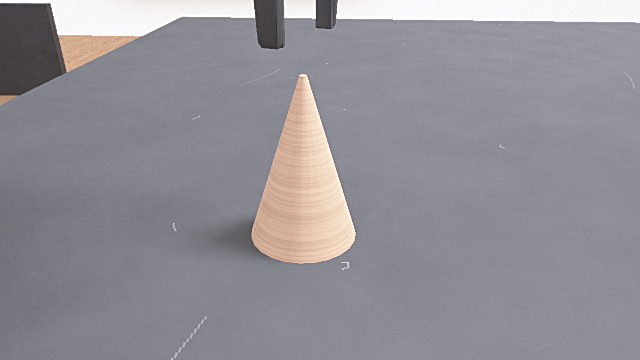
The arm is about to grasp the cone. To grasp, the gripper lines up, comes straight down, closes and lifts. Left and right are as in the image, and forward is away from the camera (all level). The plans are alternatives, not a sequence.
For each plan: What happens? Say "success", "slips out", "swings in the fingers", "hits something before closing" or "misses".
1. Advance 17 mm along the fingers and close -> success
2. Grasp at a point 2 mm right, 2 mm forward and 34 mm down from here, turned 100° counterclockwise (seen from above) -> success
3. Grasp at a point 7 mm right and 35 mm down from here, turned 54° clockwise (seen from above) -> success
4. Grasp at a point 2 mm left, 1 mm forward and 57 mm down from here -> success
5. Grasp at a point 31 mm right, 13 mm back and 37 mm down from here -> misses
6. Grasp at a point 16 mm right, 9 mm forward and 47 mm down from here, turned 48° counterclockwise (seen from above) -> misses
